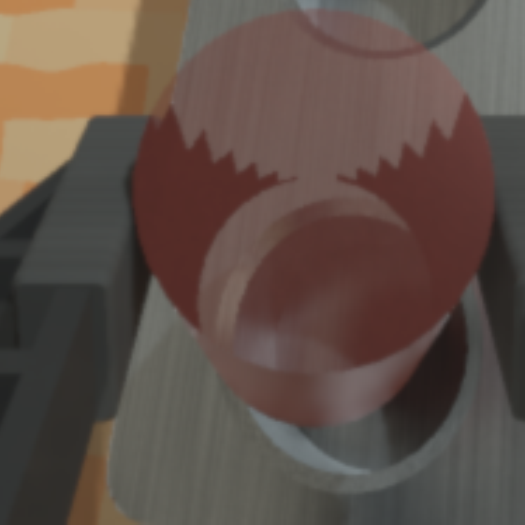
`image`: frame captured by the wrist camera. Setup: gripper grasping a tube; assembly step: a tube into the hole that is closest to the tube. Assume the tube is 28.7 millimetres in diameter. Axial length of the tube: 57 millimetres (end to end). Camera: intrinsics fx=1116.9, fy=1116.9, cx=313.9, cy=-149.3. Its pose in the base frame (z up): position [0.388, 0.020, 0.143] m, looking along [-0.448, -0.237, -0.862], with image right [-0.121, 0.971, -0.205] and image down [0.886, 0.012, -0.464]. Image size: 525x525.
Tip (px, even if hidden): (315, 297)
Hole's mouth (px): (345, 336)
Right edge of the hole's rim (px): (466, 334)
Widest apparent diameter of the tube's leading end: 223 px
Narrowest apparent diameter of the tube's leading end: 208 px
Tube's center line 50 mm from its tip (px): (314, 197)
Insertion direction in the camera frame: [0.20, 0.46, 0.86]
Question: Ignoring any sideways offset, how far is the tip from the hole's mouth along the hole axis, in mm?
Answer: Hard to tell from nearly end-on: probably 7 to 24 mm. A side view would help.
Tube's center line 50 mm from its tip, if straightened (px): (195, 227)
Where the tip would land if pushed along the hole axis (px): (333, 308)
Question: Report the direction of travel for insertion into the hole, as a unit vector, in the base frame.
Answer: [0.00, 0.00, -1.00]
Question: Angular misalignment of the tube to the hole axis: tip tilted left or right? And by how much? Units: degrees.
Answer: Left, 12°
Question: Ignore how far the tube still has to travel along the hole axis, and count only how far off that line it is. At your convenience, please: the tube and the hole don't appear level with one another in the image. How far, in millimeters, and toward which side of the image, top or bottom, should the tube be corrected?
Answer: Toward the bottom, 3.4 mm
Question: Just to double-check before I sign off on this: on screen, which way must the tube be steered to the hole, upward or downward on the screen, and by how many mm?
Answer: Downward, 3.4 mm
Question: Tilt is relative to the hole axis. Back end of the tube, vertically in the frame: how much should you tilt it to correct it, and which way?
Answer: 3°, down
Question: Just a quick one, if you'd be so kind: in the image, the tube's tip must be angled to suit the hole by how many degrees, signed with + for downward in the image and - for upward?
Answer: -3°
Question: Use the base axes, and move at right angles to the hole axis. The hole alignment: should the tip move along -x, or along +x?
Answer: +x
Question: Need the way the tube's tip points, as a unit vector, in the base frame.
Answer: [0.07, -0.19, -0.98]
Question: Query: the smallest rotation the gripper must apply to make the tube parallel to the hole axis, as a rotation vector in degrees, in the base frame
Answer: [11, 4, 0]
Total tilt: 12°
